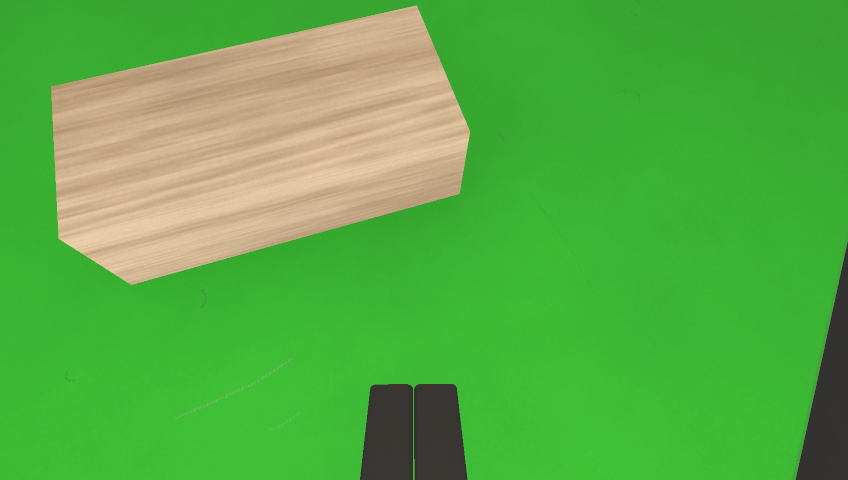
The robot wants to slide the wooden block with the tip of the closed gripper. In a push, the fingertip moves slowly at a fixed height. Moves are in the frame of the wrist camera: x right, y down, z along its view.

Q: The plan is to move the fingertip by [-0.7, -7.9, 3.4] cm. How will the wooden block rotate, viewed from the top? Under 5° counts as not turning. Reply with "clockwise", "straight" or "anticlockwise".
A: anticlockwise

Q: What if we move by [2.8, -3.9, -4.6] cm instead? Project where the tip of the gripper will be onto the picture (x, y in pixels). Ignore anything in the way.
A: [652, 193]

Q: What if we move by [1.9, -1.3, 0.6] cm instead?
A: [502, 338]
